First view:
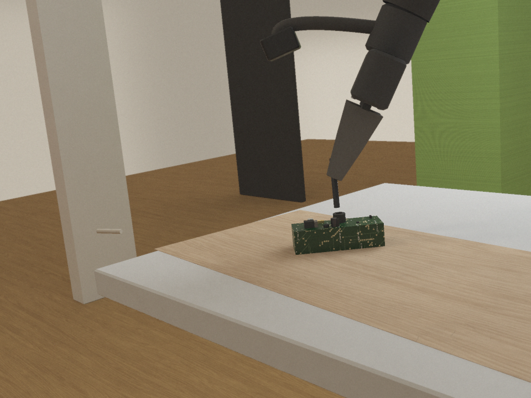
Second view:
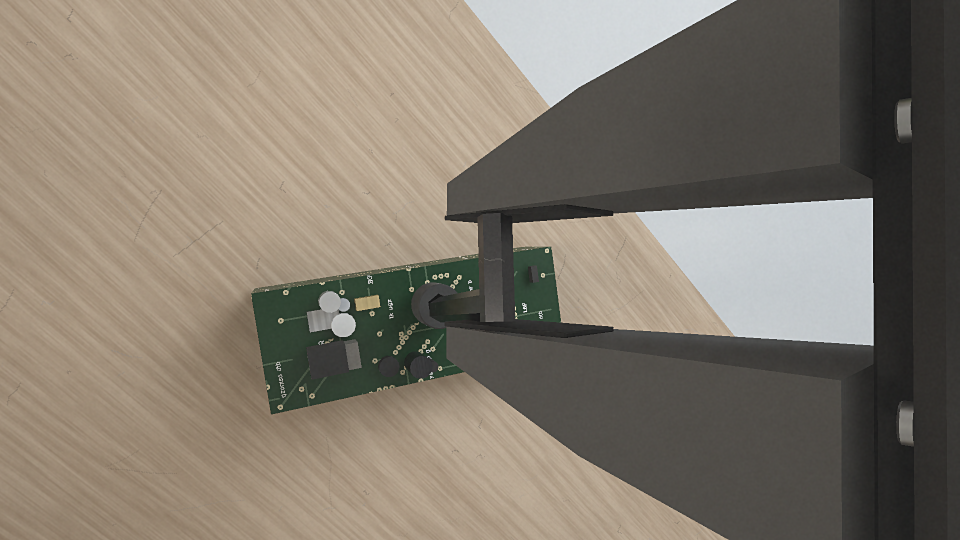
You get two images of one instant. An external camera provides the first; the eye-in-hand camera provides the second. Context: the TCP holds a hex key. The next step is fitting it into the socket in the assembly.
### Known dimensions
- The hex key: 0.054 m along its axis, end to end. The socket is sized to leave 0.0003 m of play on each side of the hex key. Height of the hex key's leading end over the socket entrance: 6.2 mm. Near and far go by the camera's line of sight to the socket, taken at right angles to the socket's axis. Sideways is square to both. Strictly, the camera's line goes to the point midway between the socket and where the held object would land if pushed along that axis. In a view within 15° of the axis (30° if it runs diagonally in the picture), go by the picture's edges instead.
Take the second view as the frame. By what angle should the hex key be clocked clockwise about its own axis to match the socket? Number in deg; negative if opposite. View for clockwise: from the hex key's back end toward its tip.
-9

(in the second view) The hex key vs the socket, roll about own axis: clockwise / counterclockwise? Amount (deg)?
Clockwise, 9°

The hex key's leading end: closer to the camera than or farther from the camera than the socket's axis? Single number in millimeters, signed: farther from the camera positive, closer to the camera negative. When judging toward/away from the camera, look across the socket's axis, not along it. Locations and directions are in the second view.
-2

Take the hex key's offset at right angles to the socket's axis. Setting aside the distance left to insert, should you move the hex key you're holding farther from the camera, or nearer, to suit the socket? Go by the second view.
Farther

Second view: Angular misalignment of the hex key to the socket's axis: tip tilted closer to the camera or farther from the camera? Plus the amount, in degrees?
Farther, 4°

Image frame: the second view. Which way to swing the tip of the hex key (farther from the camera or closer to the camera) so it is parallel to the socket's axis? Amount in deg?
Closer, 4°

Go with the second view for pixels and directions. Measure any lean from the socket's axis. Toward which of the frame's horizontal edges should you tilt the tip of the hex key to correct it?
Toward the top edge

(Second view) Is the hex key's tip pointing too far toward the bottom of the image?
Yes

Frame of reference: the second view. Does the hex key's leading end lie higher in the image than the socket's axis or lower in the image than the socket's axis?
Lower

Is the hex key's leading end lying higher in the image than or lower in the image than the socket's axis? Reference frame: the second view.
Lower
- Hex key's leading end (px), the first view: (336,207)
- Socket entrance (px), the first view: (339,213)
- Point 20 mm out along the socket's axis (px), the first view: (337,194)
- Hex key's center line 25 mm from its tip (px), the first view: (334,184)
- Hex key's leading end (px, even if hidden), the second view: (439,309)
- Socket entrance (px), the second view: (440,306)
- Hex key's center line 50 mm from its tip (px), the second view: (495,303)
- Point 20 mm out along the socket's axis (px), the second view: (459,313)
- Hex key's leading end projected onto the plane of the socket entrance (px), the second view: (434,307)
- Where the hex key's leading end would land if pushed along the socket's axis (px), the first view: (337,213)

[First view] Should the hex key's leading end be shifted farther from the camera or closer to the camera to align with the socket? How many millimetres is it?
0 mm
